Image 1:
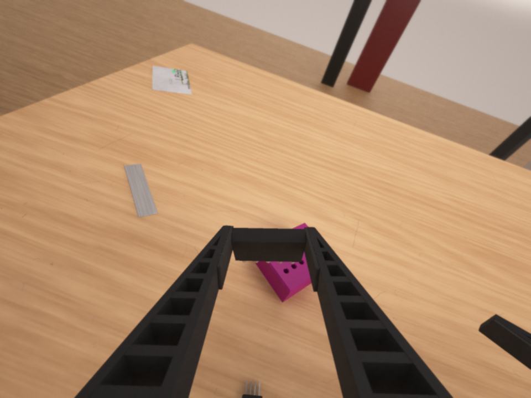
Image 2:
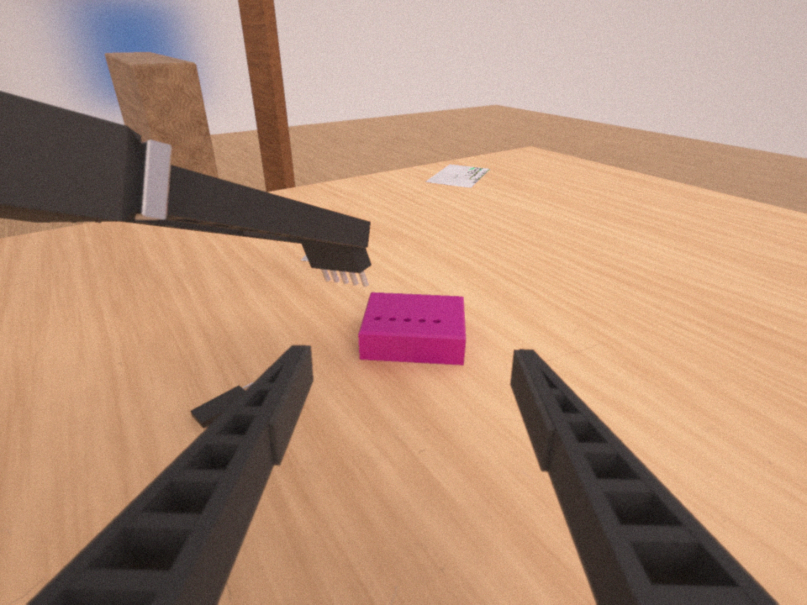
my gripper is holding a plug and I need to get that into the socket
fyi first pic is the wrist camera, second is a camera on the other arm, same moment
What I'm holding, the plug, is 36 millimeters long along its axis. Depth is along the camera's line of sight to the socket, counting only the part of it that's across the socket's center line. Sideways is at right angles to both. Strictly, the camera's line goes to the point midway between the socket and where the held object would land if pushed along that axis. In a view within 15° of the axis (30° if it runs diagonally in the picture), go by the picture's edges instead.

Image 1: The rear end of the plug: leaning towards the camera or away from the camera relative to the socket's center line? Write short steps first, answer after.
Leading end at (268, 260)
30 mm back along its center line: (268, 239)
If it were straight, that would be at (281, 234)
The difference has a component of 10.0 px towards the camera
At about 1.35 px/mm, that's 10.0 / 1.35 = 7.4 mm
Its rear end leans asin(7.4 / 30) = 14° that way, so its leading end points away from the camera
Answer: Towards

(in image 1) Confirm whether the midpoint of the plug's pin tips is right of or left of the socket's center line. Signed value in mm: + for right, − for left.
-20.3

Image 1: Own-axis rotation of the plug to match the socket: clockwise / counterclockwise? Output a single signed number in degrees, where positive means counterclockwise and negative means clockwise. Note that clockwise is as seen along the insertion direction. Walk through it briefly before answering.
Across its leading end, its midline runs from (242, 260) to (294, 261)
Matched to the socket, that would run from (246, 275) to (288, 247)
So it's rolled about 36° clockwise
Answer: 36

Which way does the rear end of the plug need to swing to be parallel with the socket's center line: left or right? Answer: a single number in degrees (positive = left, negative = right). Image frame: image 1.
-9

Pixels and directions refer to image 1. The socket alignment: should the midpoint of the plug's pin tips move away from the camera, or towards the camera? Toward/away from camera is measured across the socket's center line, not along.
Away

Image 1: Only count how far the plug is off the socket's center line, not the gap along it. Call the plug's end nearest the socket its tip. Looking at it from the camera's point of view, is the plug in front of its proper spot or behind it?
front
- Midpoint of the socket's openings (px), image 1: (301, 261)
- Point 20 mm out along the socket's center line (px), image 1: (311, 247)
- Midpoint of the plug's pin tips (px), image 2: (346, 282)
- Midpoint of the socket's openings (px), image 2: (406, 319)
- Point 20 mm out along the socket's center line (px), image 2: (407, 286)
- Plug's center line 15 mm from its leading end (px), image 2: (336, 257)
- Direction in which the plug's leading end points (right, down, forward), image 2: [0.28, 0.85, 0.44]
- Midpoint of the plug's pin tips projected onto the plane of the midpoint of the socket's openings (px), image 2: (348, 309)
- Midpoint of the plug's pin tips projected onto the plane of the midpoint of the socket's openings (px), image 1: (262, 272)
